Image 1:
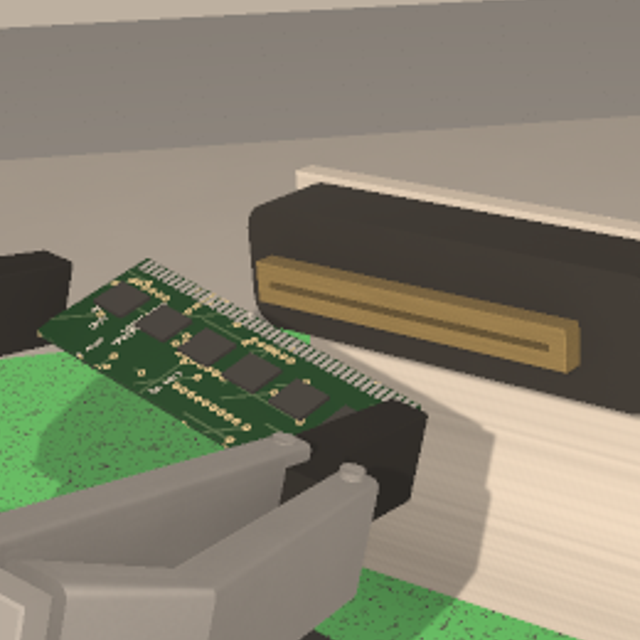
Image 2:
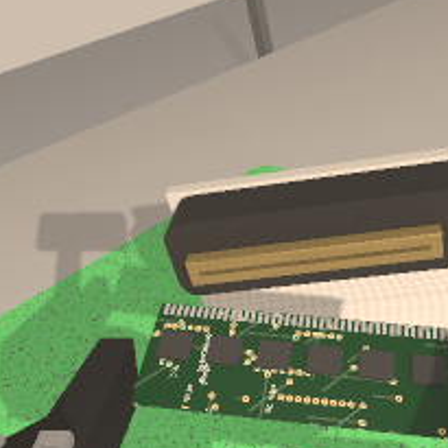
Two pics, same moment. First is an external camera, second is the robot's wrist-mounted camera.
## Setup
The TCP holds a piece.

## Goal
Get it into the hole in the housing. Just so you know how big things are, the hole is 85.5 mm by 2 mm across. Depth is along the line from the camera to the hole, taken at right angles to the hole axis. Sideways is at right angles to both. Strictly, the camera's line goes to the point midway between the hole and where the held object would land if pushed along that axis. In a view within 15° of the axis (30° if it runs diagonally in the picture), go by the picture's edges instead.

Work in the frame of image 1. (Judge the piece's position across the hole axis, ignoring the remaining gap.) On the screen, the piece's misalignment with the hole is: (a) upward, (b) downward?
(a) upward
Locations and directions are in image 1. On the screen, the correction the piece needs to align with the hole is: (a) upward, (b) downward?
(b) downward
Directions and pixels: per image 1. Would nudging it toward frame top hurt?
Yes
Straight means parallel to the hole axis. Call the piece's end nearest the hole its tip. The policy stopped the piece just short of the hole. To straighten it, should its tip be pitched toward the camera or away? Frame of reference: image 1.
Its tip should be pitched away from the camera.
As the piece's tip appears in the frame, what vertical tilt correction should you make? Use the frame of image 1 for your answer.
Tip tilted down
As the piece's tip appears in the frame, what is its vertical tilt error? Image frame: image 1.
Tip tilted up
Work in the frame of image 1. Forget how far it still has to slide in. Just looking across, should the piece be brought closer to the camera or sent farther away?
farther away
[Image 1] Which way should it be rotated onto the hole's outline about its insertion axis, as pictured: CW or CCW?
CCW
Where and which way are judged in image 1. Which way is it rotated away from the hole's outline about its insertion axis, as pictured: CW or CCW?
CW
